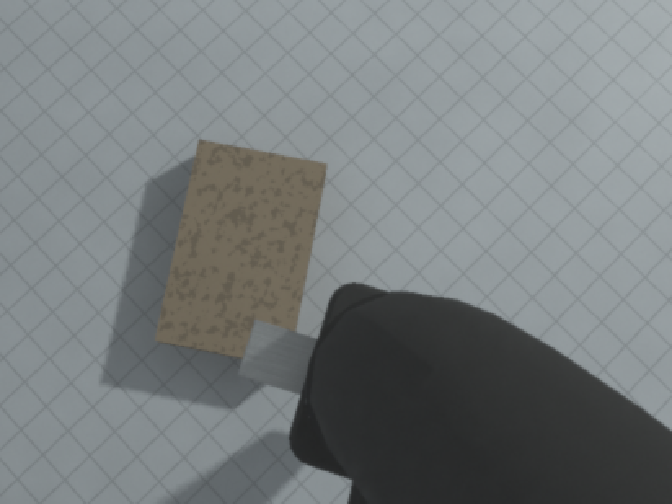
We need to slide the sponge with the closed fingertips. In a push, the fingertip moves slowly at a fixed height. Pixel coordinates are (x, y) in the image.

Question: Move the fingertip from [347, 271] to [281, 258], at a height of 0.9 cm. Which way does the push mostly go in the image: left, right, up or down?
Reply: left

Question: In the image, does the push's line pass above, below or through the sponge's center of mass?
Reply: Through it

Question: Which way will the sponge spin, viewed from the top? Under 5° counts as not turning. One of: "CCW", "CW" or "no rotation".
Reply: no rotation
